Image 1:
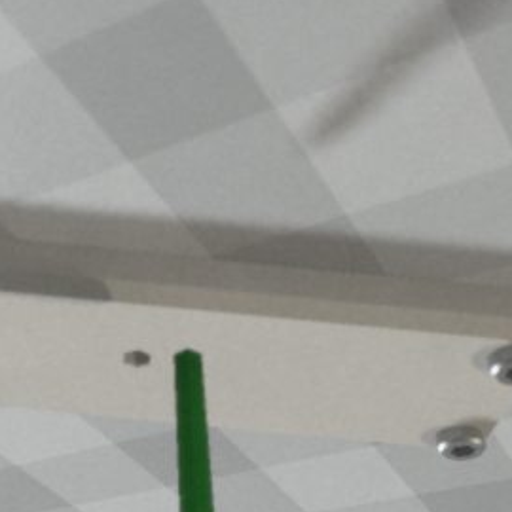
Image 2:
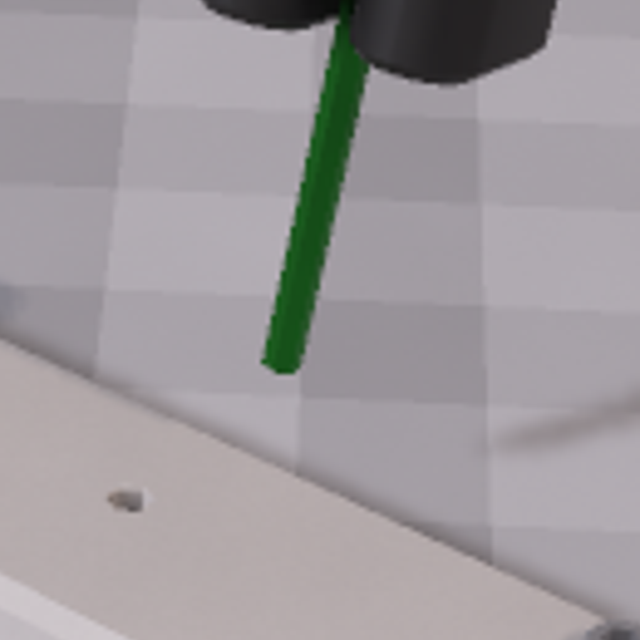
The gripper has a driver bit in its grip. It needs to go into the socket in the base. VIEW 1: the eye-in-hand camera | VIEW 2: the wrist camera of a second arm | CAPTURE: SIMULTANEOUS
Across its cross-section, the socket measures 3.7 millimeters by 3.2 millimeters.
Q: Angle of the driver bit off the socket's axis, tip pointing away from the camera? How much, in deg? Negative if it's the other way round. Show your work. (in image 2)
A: If it were straight, the driver bit would be seen about 58° from end-on
It's seen about 71° from end-on
Its rear end leans 71 - 58 = 13° further from the camera, so its tip points nearer to the camera
=> -13

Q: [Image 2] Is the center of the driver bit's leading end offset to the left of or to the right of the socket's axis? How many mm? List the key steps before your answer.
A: Tip at [280, 368], socket at [129, 498]
Gap along the axis ≈ 7.5 mm
Pushed straight in, it lands at [276, 443]
Its miss has a component of 144.0 px to the right
Scale that way ≈ 11.57 px/mm
Offset = 144.0 / 11.57 = 12.4 mm
=> right, 12.4 mm

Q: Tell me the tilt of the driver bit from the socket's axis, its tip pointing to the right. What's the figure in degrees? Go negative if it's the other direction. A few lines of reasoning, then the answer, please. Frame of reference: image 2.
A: Tip at [280, 368]
20 mm back along its center line: [332, 136]
If it were straight, that would be at [293, 152]
The difference has a component of 39.6 px to the right
At about 12.23 px/mm, that's 39.6 / 12.23 = 3.2 mm
Its rear end leans asin(3.2 / 20) = 9° that way, so its tip points to the left
=> -9

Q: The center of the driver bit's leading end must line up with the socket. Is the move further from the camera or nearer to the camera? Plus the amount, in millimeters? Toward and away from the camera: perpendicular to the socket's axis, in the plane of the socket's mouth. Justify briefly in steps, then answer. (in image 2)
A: Image 2: tip at [280, 368], socket at [129, 498]
Image 1: tip at [187, 358], socket at [137, 359]
Let g be the gap along the axis, d the offset away from image 2's camera, and s the offset to the right in image 2
s ≈ 12.4 mm
In image 2 it looks 11.2 mm out along the axis: 0.83 g + 0.56 d - 0.01 s = 11.2
In image 1 it looks -0.3 mm out along the axis: 0.88 g - 0.4 d - 0.26 s = -0.3
Solving: g = 7.5 mm, d = 9.1 mm
=> nearer, 9.1 mm
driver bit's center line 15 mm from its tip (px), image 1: [195, 495]
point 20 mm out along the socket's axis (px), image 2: [134, 289]
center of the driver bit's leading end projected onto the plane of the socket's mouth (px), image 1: [187, 294]

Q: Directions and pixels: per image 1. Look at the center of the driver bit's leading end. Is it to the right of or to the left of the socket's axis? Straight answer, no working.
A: right

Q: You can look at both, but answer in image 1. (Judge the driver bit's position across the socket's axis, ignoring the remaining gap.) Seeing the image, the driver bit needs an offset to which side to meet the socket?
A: The left
